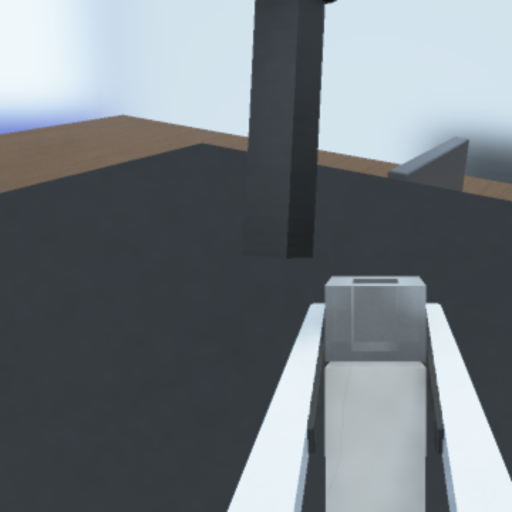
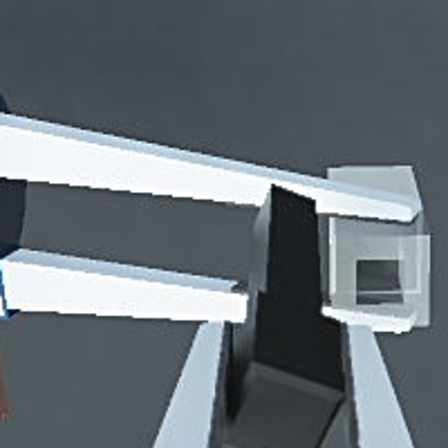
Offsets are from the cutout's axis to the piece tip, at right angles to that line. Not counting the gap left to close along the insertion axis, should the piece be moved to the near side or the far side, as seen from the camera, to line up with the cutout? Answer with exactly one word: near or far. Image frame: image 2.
far

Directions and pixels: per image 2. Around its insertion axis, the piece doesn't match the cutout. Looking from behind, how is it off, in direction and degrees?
Clockwise by 24°

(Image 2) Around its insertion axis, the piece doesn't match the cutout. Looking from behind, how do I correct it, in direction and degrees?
Counter-clockwise by 24°

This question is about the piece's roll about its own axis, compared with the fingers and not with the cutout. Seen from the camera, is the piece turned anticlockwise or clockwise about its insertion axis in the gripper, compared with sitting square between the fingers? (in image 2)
Clockwise

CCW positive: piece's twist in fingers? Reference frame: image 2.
-21°

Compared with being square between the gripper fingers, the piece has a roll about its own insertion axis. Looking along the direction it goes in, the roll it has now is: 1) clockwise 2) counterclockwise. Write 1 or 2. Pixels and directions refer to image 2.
1

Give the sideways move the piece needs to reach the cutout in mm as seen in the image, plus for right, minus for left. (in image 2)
+18.3 mm

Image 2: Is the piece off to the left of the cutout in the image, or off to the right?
It's off to the left.

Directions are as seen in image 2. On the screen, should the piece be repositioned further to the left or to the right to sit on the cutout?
It should be repositioned further to the right.

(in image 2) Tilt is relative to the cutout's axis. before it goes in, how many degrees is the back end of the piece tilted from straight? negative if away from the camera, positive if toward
-3°

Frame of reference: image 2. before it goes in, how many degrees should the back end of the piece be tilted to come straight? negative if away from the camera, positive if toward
+3°
